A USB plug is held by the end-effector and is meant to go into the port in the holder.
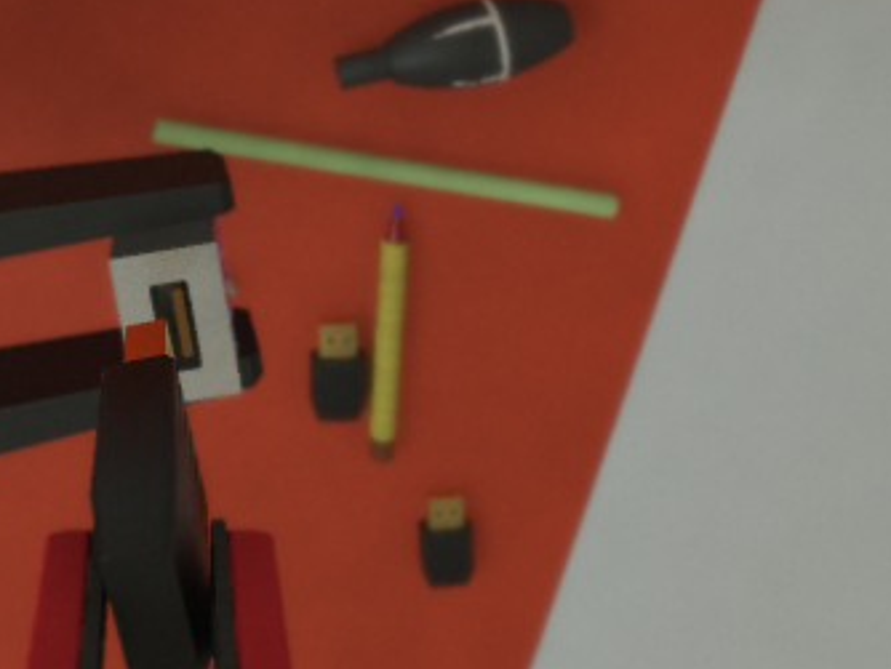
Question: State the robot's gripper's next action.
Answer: Tilt the USB plug's tail end 3° closer to the camera, pivoting on its tip. Shift the USB plug 2.3 mm right and 5.2 mm farther from the camera. Then push it straight in.
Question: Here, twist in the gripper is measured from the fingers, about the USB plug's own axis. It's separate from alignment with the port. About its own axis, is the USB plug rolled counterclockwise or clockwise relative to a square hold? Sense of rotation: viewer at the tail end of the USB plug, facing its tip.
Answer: Counterclockwise
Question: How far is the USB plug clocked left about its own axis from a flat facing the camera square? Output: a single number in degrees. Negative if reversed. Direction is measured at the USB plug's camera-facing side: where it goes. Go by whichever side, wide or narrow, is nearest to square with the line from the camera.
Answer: 12
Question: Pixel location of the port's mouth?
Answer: [176, 327]
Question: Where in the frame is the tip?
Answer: [156, 369]
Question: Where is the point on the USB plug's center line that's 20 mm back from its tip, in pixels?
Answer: [154, 489]
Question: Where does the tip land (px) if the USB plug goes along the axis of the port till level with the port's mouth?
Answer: [159, 290]
